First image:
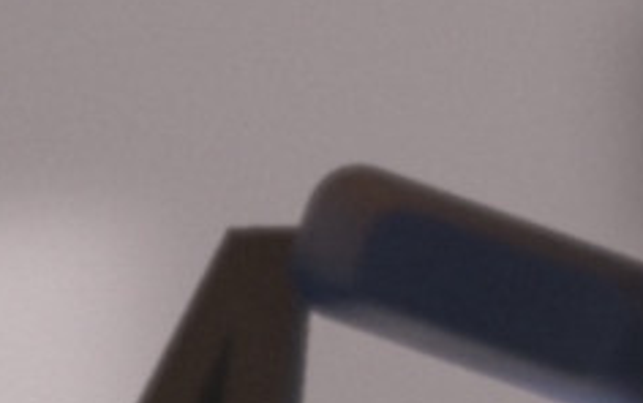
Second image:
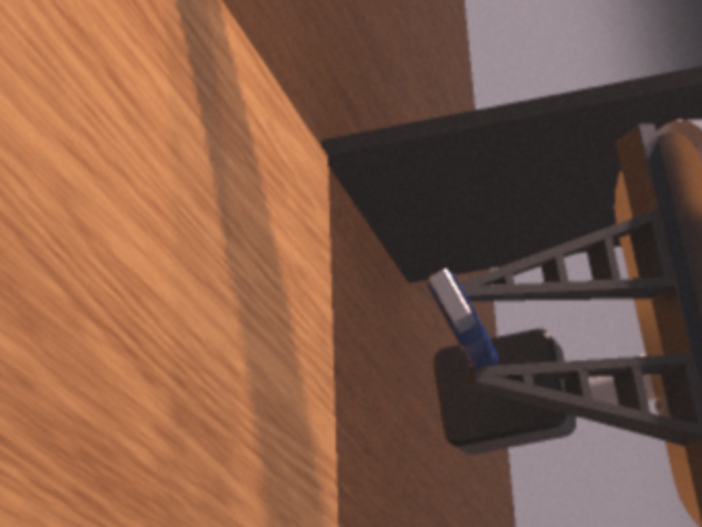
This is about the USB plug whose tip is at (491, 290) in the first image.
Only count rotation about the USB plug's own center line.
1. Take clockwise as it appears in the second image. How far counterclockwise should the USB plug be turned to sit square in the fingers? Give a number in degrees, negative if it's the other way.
-19.7

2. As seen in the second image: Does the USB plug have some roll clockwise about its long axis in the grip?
no

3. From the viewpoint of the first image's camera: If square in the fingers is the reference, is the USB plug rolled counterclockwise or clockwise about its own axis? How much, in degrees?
clockwise, 19.7°
